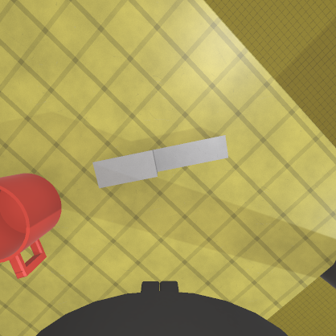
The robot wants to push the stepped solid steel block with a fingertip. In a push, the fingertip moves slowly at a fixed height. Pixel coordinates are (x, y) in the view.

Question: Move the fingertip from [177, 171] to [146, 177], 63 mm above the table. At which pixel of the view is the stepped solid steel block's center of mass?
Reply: [145, 163]

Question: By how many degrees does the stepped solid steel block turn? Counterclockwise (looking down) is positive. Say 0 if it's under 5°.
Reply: -11
